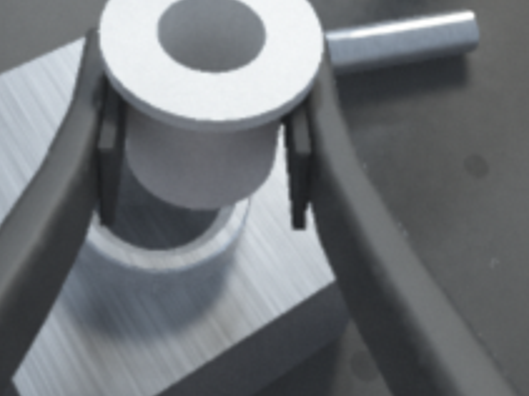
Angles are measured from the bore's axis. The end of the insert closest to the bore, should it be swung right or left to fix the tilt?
It should be swung left.
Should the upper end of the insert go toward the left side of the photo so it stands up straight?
No
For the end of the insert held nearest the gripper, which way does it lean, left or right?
left
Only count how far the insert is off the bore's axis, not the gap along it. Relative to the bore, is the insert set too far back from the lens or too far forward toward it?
Too far forward toward the lens, 6 mm.
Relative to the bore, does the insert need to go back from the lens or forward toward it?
Back from the lens, 6 mm.
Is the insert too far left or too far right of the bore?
right
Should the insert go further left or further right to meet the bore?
left
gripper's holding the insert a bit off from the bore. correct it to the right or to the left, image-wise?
to the left
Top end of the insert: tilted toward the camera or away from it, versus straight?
Away
